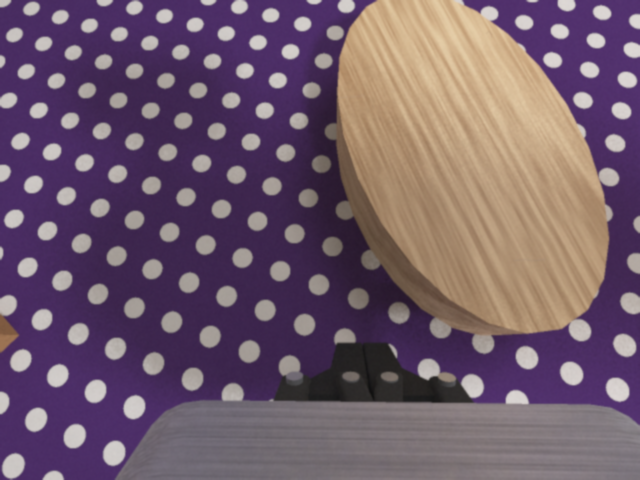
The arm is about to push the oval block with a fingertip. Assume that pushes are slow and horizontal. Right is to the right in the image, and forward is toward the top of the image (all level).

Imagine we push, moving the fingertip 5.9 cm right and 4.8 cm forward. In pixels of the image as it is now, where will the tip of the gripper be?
(521, 226)

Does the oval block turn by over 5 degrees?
Yes

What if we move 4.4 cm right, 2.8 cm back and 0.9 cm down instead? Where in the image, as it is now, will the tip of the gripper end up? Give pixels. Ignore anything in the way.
(492, 449)
